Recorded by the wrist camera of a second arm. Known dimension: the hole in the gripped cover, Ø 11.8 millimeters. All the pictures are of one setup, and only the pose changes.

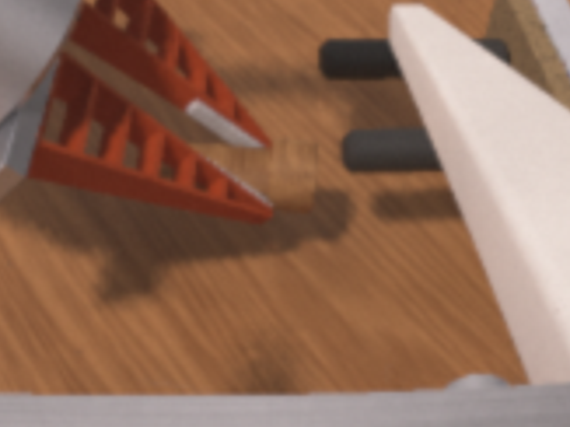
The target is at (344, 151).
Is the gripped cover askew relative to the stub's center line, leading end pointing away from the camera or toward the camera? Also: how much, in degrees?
Toward, 7°
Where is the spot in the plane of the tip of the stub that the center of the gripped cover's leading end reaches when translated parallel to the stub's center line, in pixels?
(338, 177)
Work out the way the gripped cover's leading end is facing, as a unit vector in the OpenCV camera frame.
[0.99, 0.10, -0.05]

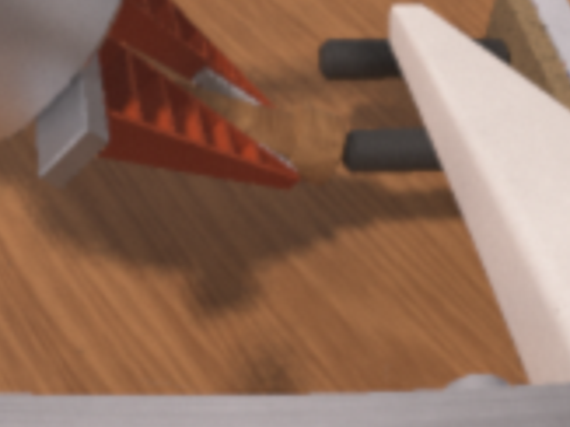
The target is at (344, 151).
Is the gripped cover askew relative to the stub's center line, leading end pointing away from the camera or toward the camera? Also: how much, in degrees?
Away, 8°
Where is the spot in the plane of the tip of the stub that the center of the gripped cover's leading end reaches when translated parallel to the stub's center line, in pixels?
(343, 150)
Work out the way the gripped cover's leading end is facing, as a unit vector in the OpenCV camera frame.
[0.94, 0.30, 0.18]

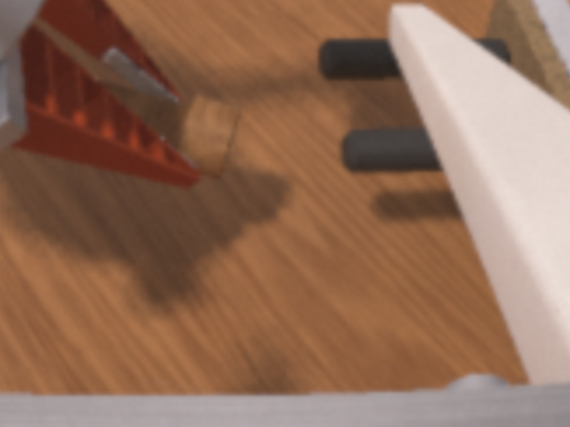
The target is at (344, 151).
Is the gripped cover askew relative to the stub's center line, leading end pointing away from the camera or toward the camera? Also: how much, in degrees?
Toward, 9°
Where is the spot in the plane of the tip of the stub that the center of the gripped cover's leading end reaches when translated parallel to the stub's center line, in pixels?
(342, 142)
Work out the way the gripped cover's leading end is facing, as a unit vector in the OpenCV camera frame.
[0.95, 0.29, -0.10]

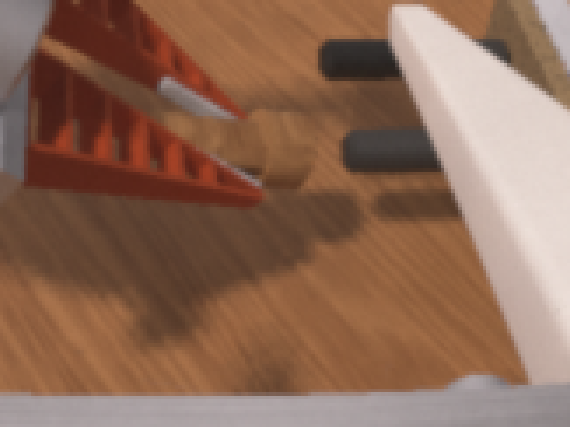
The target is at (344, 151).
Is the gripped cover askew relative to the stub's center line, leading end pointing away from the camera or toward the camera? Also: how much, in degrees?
Away, 19°
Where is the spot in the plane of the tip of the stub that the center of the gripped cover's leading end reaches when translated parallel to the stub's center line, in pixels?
(350, 151)
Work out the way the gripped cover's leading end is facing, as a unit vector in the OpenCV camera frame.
[0.92, 0.14, 0.38]

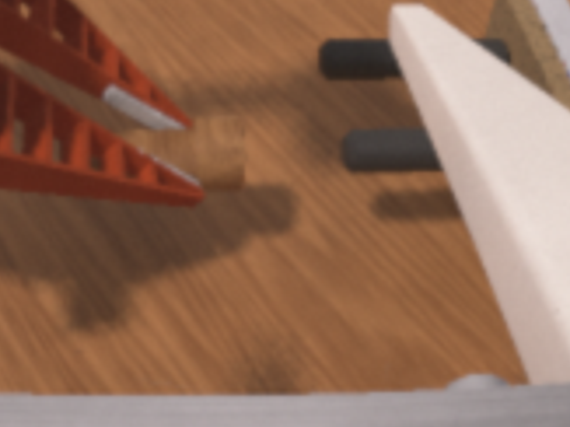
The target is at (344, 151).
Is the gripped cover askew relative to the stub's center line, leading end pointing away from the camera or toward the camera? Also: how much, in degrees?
0°
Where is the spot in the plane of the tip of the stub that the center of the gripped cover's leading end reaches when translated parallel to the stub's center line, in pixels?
(344, 151)
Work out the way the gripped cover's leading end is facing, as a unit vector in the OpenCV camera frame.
[1.00, 0.00, 0.08]

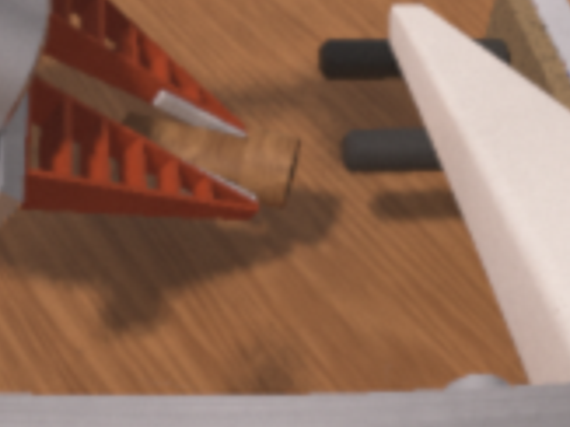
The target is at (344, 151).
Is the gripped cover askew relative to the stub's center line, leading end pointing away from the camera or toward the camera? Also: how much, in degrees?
Toward, 15°
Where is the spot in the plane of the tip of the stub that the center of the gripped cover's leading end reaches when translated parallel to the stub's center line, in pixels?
(344, 172)
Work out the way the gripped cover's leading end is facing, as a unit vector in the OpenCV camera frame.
[0.96, 0.22, -0.20]

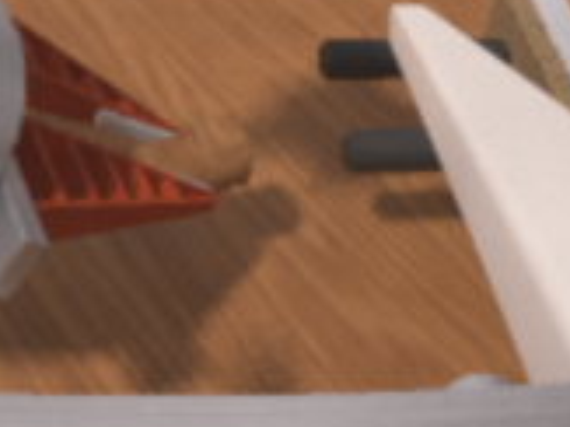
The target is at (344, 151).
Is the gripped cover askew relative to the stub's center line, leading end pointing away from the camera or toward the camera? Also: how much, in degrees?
Away, 12°
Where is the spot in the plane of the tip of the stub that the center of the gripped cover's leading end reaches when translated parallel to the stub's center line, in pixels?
(345, 146)
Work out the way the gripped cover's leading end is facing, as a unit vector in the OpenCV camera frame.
[0.93, -0.20, 0.30]

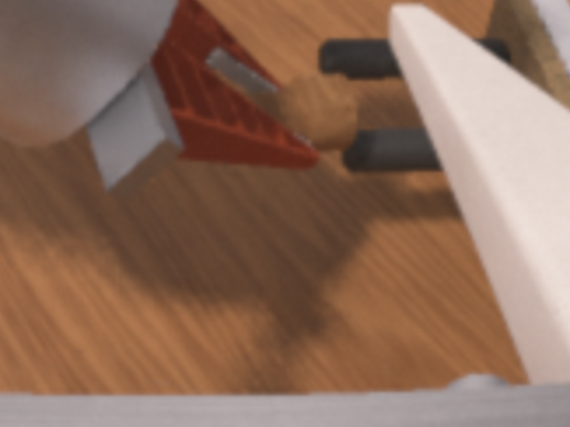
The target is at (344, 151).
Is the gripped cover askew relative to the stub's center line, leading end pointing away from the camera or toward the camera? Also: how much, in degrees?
Away, 13°
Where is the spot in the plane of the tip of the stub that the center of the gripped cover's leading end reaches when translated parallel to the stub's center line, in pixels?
(353, 112)
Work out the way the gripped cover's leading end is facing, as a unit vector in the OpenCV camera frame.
[0.95, -0.04, 0.30]
